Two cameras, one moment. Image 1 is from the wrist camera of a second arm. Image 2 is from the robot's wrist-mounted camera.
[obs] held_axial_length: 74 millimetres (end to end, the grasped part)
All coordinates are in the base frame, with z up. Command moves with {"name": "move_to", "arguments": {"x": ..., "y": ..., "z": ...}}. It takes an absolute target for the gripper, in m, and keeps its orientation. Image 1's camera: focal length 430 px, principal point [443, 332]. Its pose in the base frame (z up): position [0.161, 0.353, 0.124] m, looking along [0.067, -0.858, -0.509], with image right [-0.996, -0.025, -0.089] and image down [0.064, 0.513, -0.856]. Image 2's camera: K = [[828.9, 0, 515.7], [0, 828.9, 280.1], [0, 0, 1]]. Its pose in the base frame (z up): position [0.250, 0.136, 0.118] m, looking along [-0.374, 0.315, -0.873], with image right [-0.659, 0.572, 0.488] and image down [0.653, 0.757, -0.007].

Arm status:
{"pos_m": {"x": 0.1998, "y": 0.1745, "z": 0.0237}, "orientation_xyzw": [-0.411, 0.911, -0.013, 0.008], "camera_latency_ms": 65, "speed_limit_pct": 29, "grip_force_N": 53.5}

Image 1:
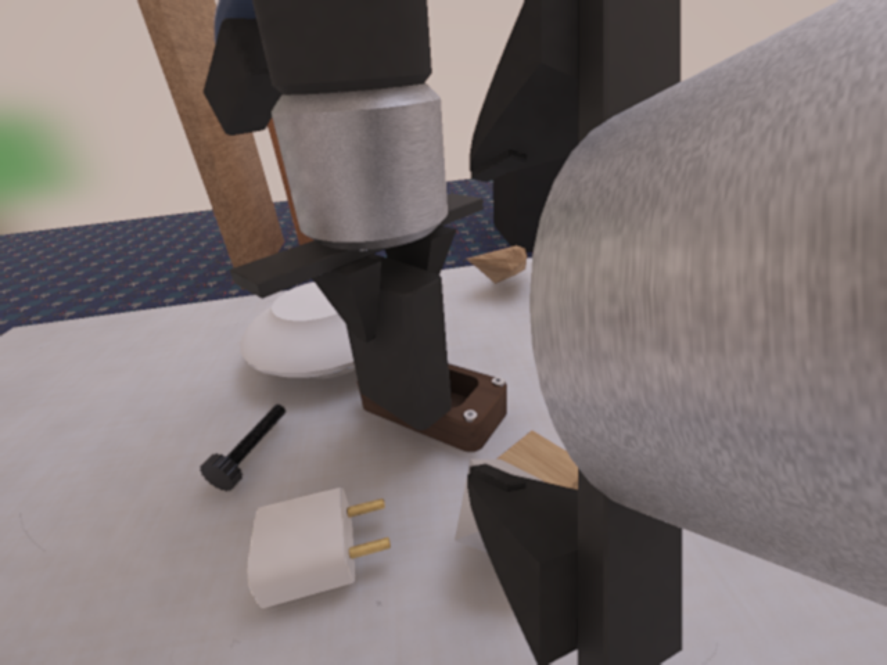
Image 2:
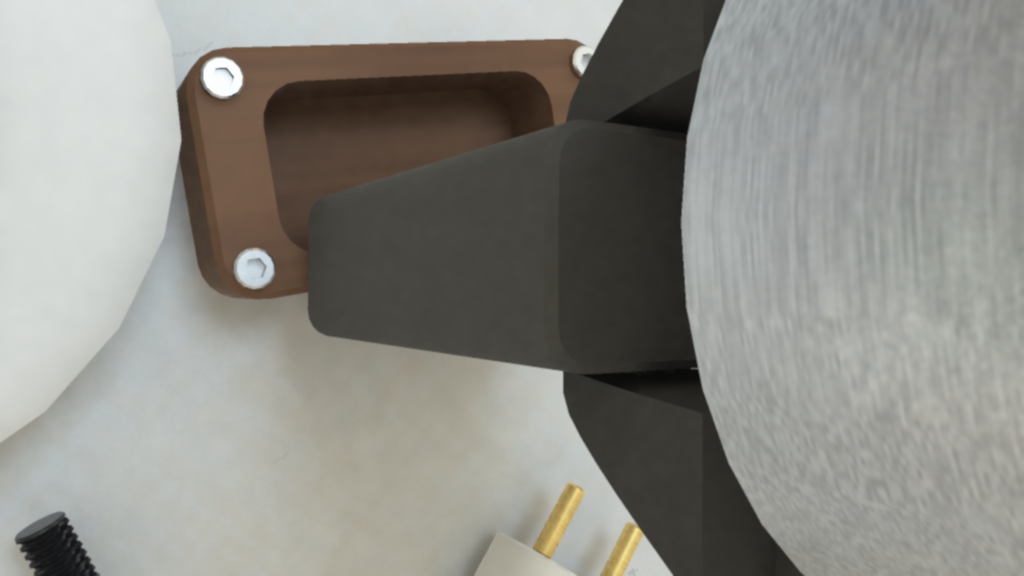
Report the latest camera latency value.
65 ms
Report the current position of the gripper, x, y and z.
{"x": 0.1998, "y": 0.1745, "z": 0.0237}
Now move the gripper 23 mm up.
{"name": "move_to", "arguments": {"x": 0.1998, "y": 0.1745, "z": 0.0467}}
